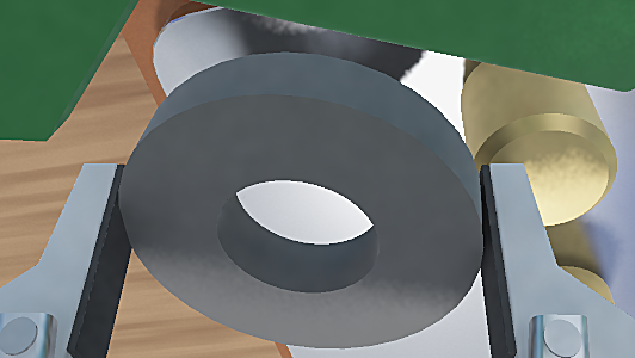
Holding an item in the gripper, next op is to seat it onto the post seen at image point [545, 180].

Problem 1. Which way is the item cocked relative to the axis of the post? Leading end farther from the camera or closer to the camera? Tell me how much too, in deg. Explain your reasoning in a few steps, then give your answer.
Leading end at x=308, y=192
10 mm back along its center line: x=297, y=241
If it were straight, that would be at x=301, y=237
The difference has a component of 3.9 px farther from the camera
At about 5.09 px/mm, that's 3.9 / 5.09 = 0.8 mm
Its rear end leans asin(0.8 / 10) = 5° that way, so its leading end points closer to the camera
Answer: 5° closer
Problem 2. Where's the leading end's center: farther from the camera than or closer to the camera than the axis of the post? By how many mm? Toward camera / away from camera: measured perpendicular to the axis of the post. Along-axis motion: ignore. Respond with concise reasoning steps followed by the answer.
Leading end at x=308, y=192, post at x=545, y=180
Gap along the axis ≈ 5.6 mm
Pushed straight on, it lands at x=312, y=170
Its miss has a component of 21.3 px closer to the camera
Scale that way ≈ 4.73 px/mm
Offset = 21.3 / 4.73 = 4.5 mm
Answer: 4.5 mm closer
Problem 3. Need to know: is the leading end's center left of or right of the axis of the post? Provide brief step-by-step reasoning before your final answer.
Leading end at x=308, y=192, post at x=545, y=180
Gap along the axis ≈ 5.6 mm
Pushed straight on, it lands at x=312, y=170
Its miss has a component of 232.0 px left
Scale that way ≈ 6.06 px/mm
Offset = 232.0 / 6.06 = 38.3 mm
Answer: Left
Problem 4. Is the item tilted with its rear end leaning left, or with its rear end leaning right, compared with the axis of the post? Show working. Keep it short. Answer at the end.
Leading end at x=308, y=192
10 mm back along its center line: x=297, y=241
If it were straight, that would be at x=301, y=237
The difference has a component of 5.0 px left
At about 6.67 px/mm, that's 5.0 / 6.67 = 0.7 mm
Its rear end leans asin(0.7 / 10) = 4° that way, so its leading end points right
Answer: Left
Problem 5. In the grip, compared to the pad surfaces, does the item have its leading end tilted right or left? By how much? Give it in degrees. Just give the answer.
6° right
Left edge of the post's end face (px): x=483, y=183
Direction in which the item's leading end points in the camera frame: [0.12, -0.57, 0.81]
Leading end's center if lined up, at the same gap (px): x=552, y=203
